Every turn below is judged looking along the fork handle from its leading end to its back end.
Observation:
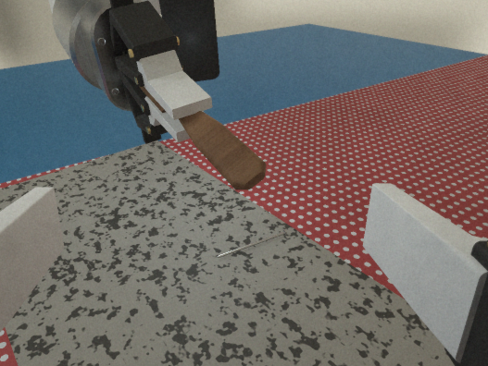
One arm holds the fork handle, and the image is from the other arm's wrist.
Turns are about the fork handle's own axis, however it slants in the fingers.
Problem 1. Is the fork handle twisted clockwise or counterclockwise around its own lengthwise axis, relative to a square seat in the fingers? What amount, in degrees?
counterclockwise, 22 deg
